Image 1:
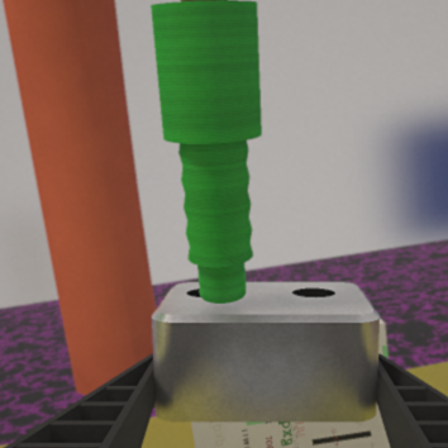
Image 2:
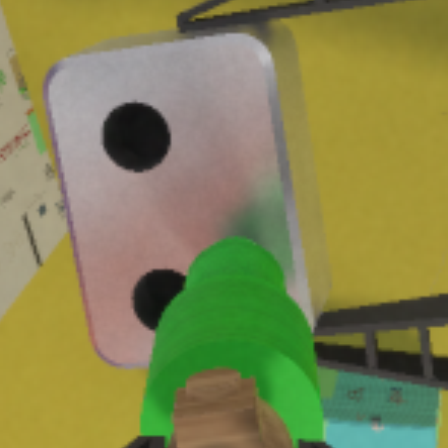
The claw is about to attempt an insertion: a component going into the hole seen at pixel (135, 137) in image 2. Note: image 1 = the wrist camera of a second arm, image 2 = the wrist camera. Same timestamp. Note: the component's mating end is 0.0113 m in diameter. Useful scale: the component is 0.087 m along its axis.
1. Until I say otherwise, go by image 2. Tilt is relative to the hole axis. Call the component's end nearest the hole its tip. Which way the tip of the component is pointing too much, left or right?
It points too much to the left.
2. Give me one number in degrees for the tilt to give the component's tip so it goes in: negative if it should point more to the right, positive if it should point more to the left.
-10°
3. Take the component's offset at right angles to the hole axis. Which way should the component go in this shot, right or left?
It should go left.
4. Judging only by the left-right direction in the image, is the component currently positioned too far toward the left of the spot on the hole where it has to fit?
No
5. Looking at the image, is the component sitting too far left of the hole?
No
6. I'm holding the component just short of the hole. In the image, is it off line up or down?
down
